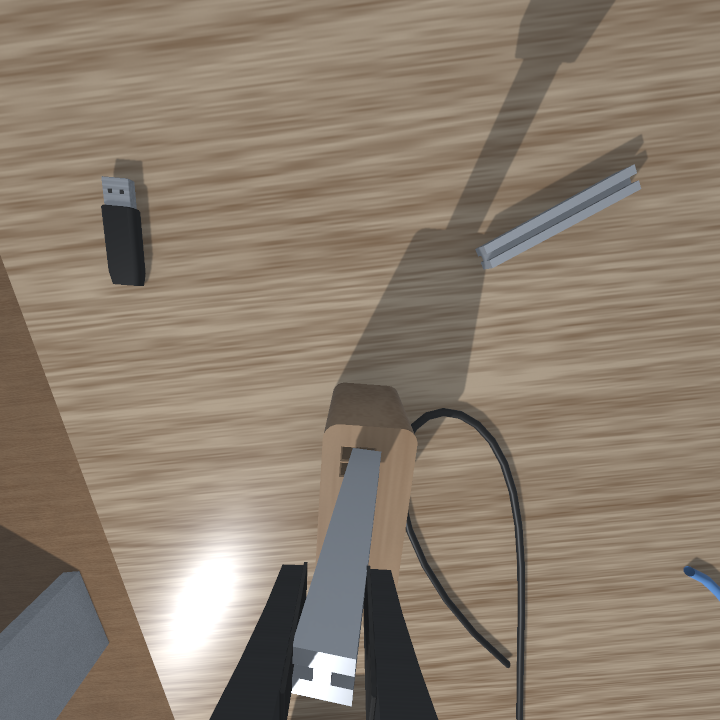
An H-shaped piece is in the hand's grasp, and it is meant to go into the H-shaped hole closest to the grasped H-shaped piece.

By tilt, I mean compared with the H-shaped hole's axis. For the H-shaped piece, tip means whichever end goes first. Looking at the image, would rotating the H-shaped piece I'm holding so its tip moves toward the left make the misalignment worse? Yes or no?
No

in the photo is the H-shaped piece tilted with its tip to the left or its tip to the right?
right

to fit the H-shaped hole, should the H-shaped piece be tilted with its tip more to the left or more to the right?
left

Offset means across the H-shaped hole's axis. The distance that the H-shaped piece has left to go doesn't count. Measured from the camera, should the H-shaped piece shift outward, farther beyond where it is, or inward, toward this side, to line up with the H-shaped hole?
Outward

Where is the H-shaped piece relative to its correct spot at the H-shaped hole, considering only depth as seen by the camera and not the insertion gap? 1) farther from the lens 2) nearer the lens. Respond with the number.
2

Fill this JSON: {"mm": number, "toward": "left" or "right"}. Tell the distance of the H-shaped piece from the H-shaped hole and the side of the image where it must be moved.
{"mm": 3, "toward": "left"}

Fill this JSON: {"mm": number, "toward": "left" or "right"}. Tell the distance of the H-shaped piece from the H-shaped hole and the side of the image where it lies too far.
{"mm": 3, "toward": "right"}
